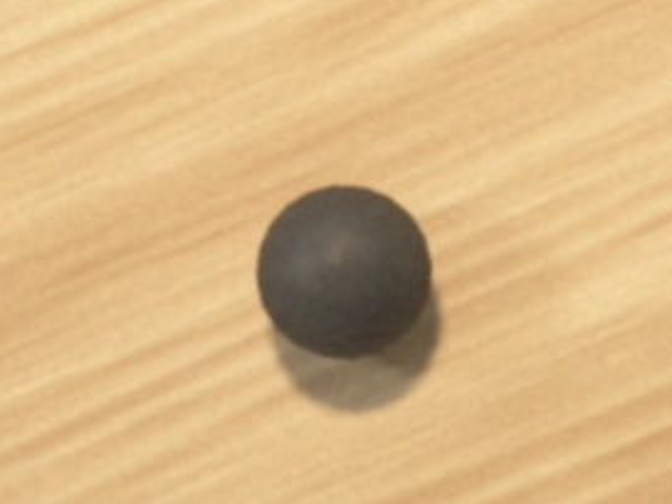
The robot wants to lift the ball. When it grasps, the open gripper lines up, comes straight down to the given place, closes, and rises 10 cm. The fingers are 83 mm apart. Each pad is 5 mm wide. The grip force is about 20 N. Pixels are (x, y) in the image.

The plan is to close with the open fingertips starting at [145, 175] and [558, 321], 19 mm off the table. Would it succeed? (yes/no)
yes
